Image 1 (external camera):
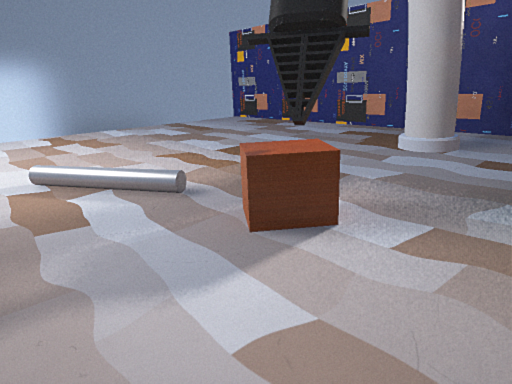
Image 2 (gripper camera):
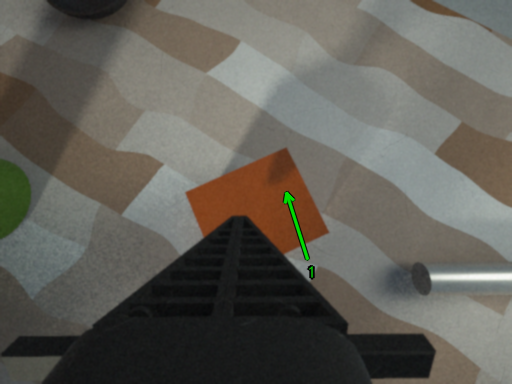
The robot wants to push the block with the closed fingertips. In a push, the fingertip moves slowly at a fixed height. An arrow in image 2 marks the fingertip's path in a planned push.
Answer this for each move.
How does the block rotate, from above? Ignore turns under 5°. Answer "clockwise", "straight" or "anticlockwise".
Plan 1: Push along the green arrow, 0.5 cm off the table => anticlockwise
